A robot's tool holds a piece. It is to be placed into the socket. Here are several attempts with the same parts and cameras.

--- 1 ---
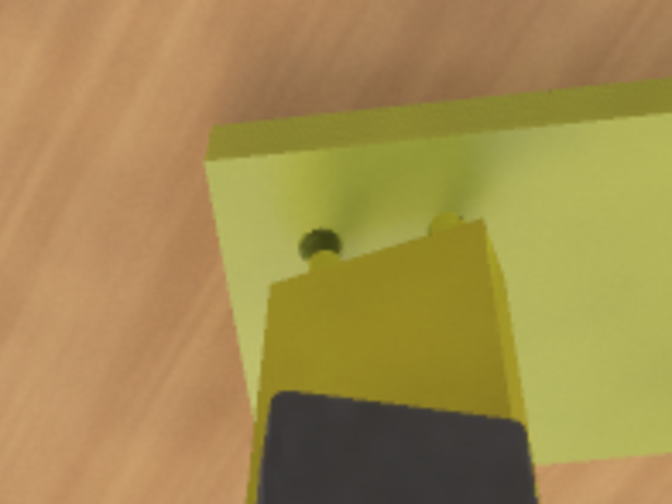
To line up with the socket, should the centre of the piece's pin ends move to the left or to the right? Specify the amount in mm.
Left, 0.1 mm
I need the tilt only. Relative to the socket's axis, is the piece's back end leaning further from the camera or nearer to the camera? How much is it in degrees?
0°
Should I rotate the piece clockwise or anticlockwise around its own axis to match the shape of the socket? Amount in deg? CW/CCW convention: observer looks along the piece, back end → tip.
Clockwise, 13°
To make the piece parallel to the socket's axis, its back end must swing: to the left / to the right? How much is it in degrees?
0°

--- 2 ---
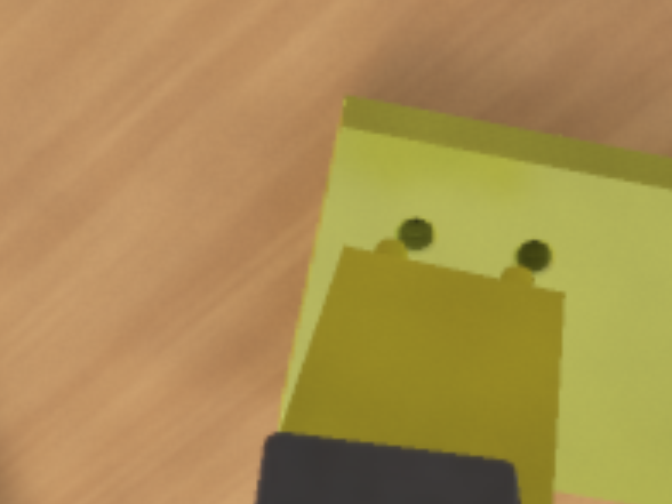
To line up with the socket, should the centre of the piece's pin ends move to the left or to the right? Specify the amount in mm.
Right, 3.2 mm
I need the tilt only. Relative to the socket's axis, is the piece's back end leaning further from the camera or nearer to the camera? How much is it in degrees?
Nearer, 2°
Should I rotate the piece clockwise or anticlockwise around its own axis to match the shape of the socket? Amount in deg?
Clockwise, 2°
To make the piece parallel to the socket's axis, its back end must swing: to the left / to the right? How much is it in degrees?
Right, 7°
